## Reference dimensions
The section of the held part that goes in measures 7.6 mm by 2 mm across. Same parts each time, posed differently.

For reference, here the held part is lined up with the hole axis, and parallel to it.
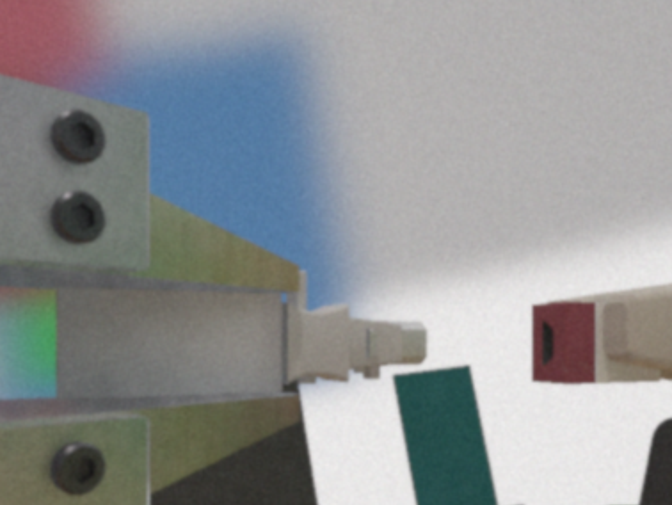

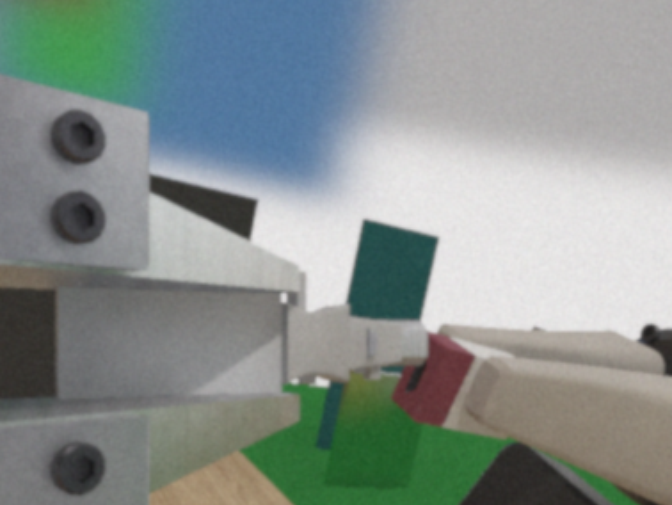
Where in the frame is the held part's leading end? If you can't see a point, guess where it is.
(424, 343)

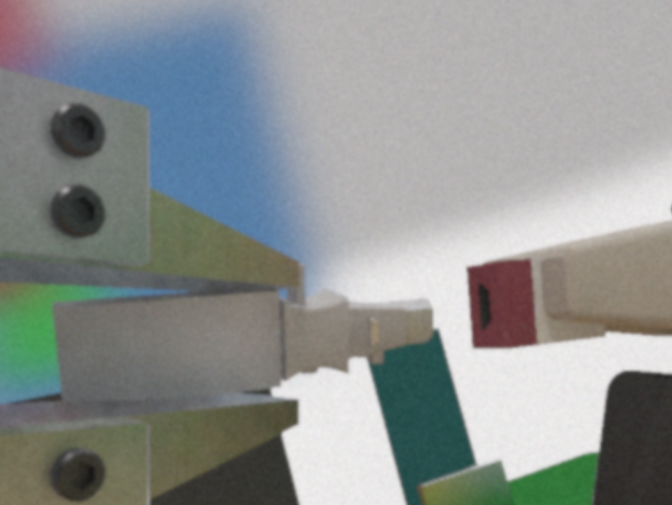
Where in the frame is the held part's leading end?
(430, 320)

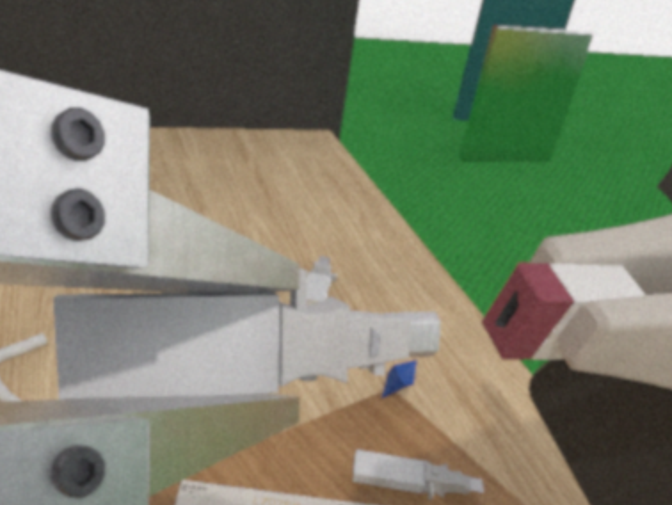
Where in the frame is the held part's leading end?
(437, 335)

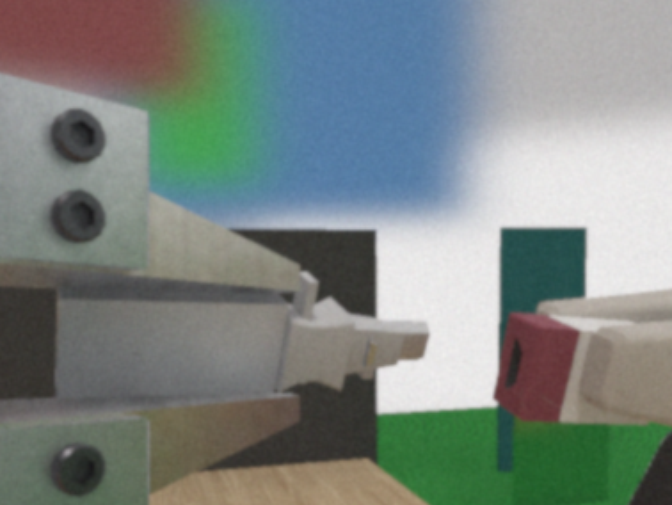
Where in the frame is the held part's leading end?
(424, 343)
